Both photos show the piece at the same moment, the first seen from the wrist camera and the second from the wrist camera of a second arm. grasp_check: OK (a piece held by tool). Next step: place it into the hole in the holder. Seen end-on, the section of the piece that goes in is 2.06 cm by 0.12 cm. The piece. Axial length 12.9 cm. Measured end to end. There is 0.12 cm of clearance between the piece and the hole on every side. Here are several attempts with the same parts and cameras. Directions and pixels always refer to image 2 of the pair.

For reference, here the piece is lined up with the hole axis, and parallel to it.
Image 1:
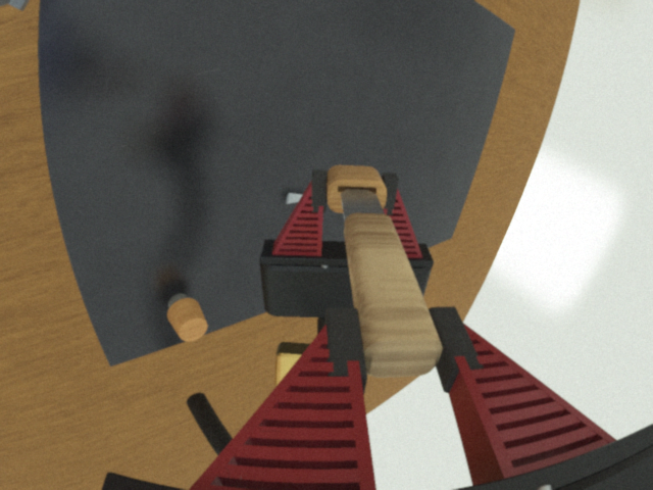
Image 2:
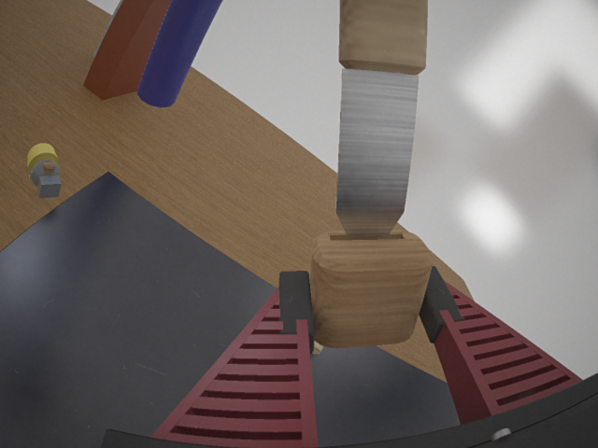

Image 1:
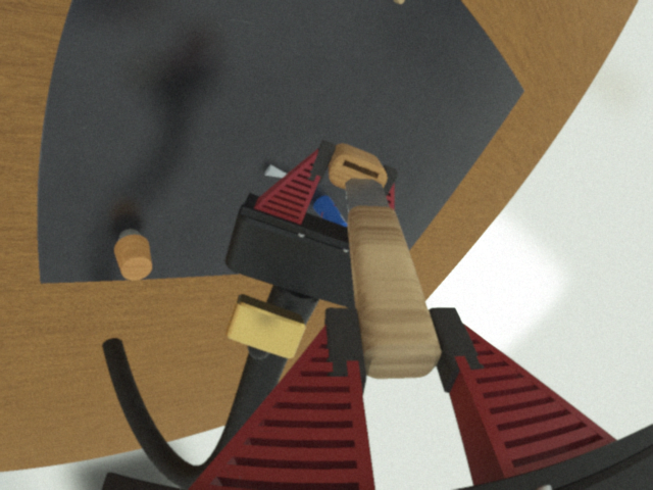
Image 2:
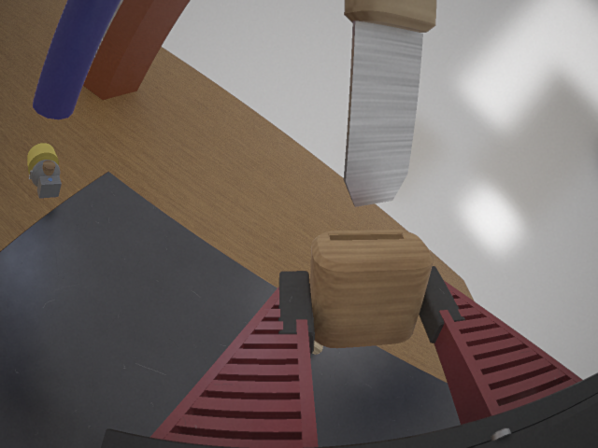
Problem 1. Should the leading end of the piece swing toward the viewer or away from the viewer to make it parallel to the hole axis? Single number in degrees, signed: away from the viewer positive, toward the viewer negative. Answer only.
-4
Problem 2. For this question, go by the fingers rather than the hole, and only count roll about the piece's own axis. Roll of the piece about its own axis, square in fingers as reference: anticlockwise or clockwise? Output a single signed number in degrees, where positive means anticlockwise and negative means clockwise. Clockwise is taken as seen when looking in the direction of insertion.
0
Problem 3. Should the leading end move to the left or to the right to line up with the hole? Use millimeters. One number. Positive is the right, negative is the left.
-1
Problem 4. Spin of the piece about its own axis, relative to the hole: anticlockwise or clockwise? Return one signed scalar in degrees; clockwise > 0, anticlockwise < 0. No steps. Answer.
-20
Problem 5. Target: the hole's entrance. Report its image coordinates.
(367, 236)
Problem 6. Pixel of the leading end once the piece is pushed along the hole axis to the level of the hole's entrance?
(369, 239)
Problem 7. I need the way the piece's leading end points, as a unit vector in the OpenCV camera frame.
[-0.02, 0.87, 0.49]
